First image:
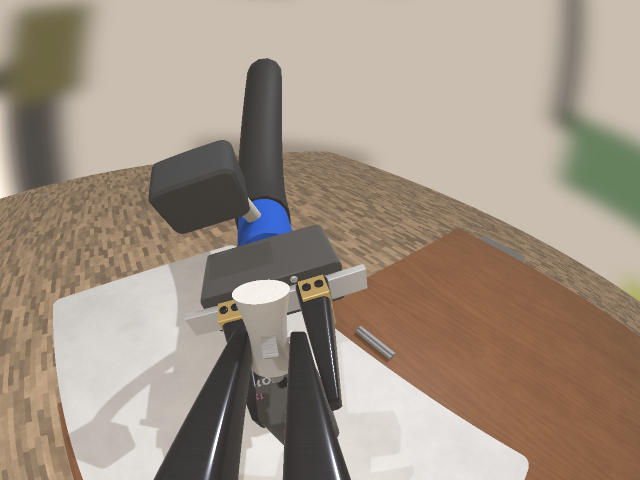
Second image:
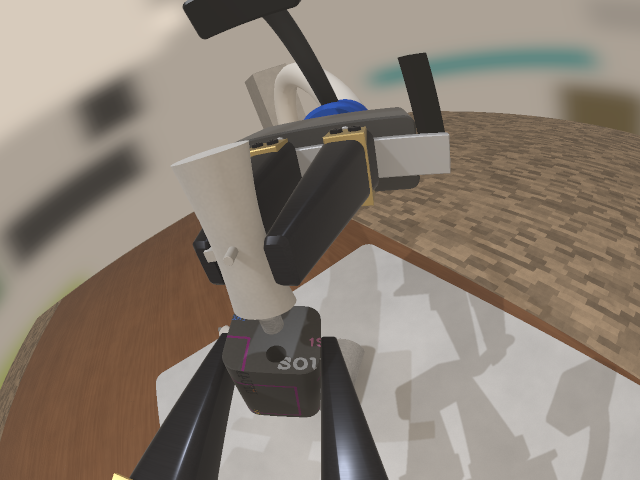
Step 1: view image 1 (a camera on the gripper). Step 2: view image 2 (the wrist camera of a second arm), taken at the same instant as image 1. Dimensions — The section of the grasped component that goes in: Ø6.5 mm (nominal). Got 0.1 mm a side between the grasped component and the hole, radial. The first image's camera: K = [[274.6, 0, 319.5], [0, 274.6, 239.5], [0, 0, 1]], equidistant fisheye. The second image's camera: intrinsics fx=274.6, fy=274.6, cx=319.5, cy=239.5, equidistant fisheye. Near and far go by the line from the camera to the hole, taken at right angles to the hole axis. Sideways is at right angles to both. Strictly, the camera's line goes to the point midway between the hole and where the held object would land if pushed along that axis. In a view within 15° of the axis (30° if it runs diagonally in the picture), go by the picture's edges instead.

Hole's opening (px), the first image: [282, 382]
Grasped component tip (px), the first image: [276, 376]
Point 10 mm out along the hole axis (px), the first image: [276, 371]
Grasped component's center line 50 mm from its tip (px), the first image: [261, 296]
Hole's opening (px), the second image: [276, 353]
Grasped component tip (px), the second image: [273, 326]
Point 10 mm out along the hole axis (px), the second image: [272, 335]
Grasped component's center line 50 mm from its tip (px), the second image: [210, 161]
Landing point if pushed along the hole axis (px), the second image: [277, 346]
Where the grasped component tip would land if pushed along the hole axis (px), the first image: [283, 387]
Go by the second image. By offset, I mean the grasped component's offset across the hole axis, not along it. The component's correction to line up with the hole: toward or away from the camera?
Toward
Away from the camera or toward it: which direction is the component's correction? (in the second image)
Toward the camera.
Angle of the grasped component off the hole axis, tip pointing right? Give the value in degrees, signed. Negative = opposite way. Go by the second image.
+10
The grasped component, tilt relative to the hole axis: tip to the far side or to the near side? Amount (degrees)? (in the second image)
Near side, 6 degrees
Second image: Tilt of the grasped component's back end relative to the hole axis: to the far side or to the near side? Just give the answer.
Far side
